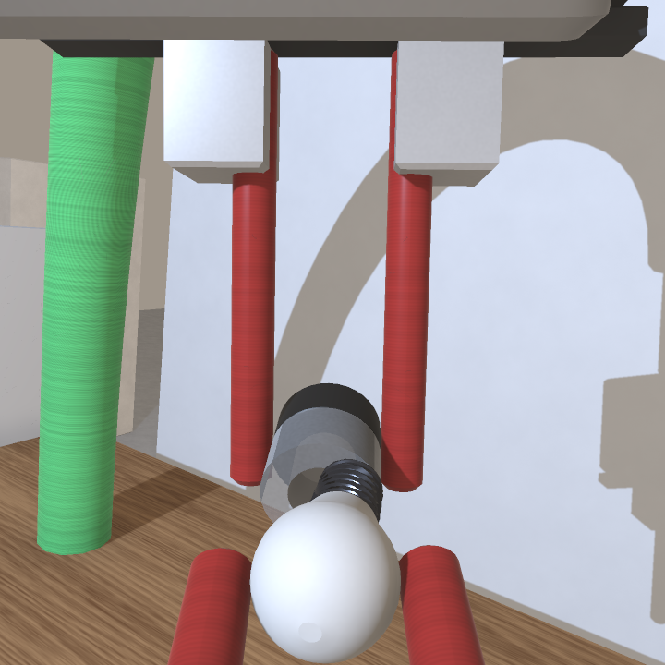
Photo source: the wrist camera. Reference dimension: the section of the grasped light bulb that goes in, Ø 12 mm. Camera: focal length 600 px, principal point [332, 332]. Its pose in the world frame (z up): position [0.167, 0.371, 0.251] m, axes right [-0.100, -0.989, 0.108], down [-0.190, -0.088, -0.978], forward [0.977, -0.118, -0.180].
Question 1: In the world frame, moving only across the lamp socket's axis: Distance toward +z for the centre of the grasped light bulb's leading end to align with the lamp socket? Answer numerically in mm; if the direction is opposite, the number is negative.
-4.9
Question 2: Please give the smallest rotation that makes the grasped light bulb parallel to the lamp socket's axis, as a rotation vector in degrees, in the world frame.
[-2, -6, 7]
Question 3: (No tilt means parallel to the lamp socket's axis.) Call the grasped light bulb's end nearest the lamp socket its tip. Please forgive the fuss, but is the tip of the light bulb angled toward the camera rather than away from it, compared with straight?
No
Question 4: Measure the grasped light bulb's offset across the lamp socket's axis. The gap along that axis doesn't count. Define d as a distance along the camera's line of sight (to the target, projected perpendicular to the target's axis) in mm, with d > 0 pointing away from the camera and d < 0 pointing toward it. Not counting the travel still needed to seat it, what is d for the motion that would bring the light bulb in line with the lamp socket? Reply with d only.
4.9
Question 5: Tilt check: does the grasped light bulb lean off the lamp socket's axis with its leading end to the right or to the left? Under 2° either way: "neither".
right
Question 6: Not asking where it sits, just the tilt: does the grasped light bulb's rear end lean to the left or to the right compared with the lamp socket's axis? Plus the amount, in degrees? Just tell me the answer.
left, 7°
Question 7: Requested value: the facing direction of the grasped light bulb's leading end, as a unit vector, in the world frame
[0.96, -0.26, 0.10]
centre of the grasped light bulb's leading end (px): [351, 487]
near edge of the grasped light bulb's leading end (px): [354, 458]
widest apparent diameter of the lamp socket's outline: 66 px
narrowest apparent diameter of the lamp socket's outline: 54 px
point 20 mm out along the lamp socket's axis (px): [310, 576]
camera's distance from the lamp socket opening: 11.6 cm
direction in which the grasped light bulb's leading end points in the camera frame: [0.17, -0.25, 0.95]
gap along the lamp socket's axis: 3.1 mm
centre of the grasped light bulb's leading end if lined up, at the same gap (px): [319, 506]
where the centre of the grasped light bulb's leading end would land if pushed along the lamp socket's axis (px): [351, 477]
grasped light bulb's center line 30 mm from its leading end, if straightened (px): [343, 627]
